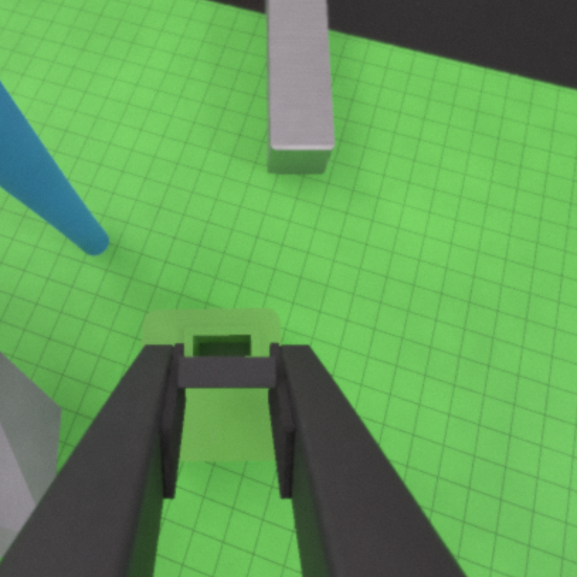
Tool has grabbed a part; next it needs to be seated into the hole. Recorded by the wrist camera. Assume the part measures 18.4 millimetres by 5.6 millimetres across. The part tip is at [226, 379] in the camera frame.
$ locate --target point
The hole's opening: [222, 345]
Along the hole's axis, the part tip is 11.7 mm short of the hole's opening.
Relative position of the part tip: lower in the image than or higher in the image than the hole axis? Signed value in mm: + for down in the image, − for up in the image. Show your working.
Tip at [226, 379], hole at [222, 345]
Gap along the axis ≈ 11.7 mm
Pushed straight in, it lands at [227, 380]
Its miss has a component of 34.4 px down in the image
Scale that way ≈ 3.09 px/mm
Offset = 34.4 / 3.09 = 11.1 mm
=> 11.1

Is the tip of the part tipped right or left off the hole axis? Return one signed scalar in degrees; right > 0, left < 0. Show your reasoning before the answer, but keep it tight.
Tip at [226, 379]
50 mm back along its center line: [227, 374]
If it were straight, that would be at [219, 371]
The difference has a component of 7.1 px right
At about 4.75 px/mm, that's 7.1 / 4.75 = 1.5 mm
Its rear end leans asin(1.5 / 50) = 2° that way, so its tip points left
=> -2
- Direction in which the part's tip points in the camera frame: [0.00, 0.31, 0.95]
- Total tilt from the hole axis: 2 degrees
